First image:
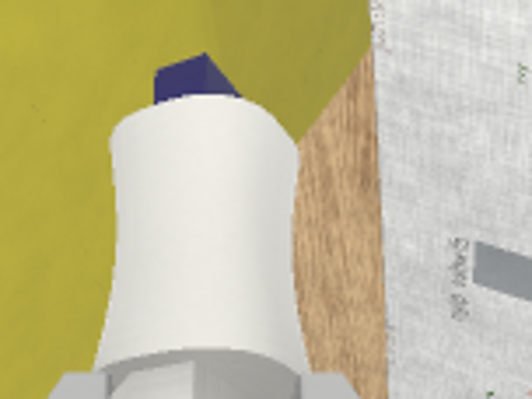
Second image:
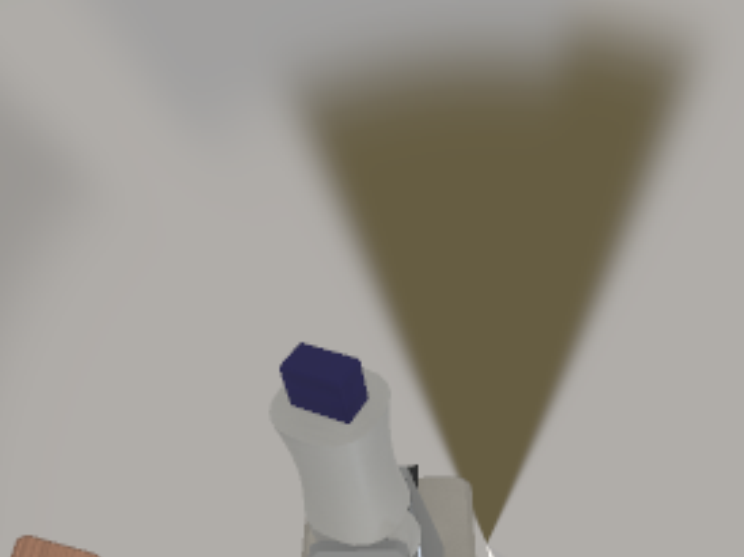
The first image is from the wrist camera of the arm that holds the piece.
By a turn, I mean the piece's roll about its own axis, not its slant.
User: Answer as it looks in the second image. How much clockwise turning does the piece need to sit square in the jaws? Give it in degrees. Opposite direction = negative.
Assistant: -28
